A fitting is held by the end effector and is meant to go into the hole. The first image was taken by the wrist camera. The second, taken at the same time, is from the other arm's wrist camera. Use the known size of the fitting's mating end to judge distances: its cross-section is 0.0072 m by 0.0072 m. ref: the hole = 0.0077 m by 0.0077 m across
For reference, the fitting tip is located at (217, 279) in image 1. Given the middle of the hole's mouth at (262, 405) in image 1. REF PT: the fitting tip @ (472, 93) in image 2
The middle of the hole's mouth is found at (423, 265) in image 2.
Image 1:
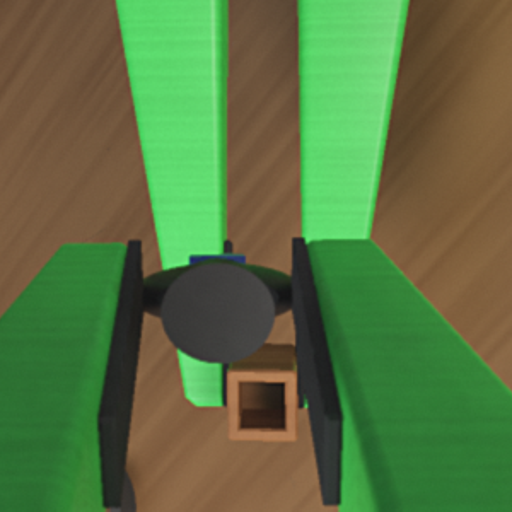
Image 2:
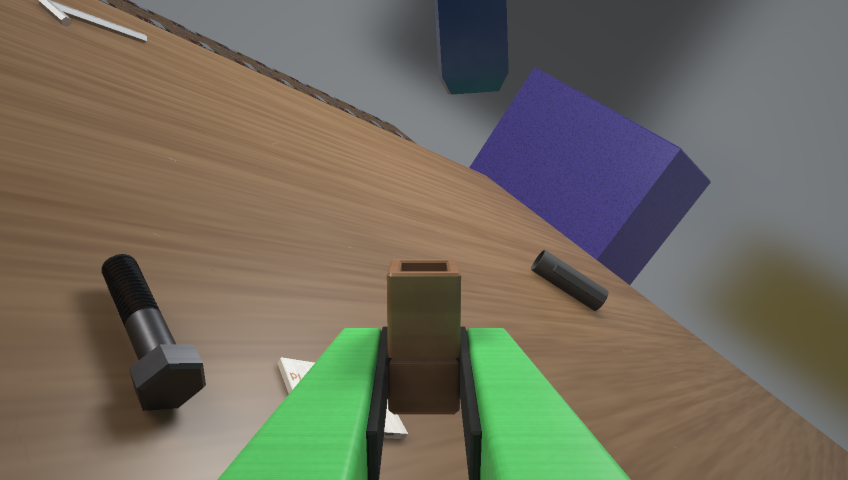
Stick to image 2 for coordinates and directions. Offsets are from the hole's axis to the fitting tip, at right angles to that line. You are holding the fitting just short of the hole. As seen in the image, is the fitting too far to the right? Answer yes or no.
Yes

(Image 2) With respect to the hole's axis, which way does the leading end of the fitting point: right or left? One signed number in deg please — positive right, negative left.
+4

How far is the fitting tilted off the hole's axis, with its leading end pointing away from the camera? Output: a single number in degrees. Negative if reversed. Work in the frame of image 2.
+5

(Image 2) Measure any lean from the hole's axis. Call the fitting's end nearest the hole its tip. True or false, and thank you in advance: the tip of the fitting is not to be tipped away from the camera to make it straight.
True

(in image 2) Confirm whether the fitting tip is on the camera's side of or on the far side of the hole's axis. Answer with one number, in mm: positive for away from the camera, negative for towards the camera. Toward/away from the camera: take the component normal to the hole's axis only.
-24

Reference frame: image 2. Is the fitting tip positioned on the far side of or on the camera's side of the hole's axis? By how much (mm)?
24 mm to the camera's side

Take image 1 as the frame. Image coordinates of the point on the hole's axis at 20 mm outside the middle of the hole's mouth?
(259, 441)

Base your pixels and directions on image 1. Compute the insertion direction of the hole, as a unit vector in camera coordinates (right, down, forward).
[0.09, 0.05, 0.99]

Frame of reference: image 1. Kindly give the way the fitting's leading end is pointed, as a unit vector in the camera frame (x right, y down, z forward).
[0.02, 0.14, 0.99]

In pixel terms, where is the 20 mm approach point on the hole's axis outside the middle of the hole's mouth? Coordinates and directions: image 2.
(423, 143)

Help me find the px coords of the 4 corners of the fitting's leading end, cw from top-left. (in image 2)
(448, 94), (492, 91), (499, 91), (451, 94)

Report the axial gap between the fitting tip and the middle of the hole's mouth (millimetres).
26

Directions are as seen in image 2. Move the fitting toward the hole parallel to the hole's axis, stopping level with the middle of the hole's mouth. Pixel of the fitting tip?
(469, 308)

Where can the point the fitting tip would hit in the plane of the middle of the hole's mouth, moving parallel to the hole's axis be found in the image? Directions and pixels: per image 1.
(227, 259)

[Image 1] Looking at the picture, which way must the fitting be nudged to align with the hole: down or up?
Down
